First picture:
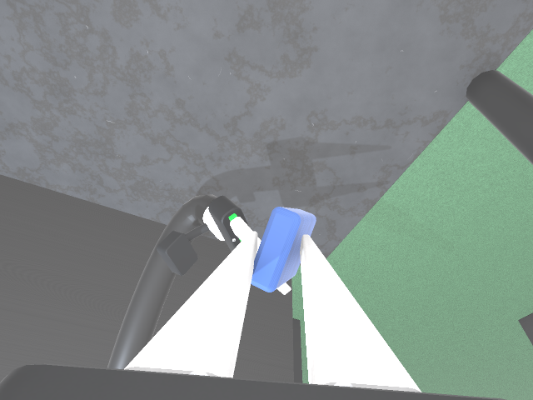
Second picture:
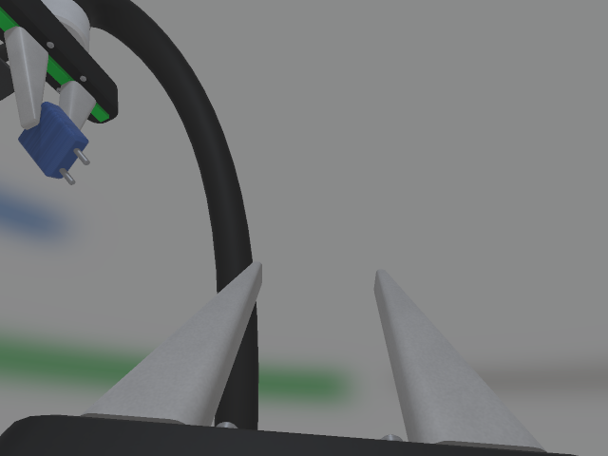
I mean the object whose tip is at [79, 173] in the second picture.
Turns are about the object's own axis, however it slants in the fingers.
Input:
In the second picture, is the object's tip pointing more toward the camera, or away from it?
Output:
Toward

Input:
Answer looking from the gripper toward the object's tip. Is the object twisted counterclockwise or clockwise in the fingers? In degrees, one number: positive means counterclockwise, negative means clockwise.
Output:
-17

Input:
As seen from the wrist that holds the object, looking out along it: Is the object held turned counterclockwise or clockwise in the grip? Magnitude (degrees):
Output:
17° clockwise
